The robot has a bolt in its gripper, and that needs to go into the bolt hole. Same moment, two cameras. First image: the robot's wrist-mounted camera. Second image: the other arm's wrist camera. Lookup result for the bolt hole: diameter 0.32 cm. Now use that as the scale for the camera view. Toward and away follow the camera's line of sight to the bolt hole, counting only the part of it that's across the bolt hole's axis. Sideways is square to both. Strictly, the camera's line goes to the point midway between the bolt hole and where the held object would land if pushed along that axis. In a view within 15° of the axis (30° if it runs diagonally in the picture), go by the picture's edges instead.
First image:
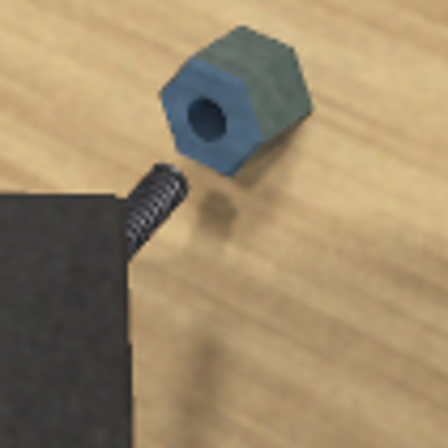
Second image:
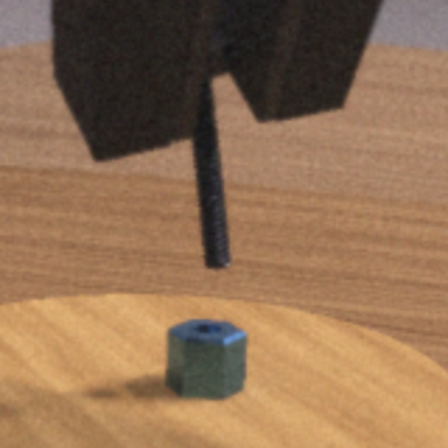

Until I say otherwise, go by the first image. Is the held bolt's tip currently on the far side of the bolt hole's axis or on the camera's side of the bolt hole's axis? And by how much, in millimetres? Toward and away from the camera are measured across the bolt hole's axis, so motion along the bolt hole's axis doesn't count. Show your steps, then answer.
The first image: tip at (170, 180), bolt hole at (207, 119)
The second image: tip at (217, 264), bolt hole at (207, 328)
Let g be the gap along the axis, d the offset away from the first image's camera, and s the offset downward in the first image
s ≈ 2.0 mm
In the first image it looks 4.1 mm out along the axis: 0.66 g + 0.75 d - 0.01 s = 4.1
In the second image it looks 6.8 mm out along the axis: 0.95 g + 0.07 d - 0.29 s = 6.8
Solving: g = 7.9 mm, d = -1.4 mm
Final answer: camera's side, 1.4 mm
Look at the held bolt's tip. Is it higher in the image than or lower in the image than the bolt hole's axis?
lower
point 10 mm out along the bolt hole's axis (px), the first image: (121, 176)
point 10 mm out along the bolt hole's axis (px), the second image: (209, 239)
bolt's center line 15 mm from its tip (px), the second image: (203, 129)
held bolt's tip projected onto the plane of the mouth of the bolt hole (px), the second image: (215, 335)
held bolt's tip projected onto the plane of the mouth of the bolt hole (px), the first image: (236, 135)
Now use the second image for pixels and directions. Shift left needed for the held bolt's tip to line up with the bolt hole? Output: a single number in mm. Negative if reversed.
1.0
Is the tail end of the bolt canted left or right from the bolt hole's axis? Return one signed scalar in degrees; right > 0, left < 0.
-7
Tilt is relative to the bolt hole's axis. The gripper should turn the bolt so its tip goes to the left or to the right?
So the tip goes to the left.
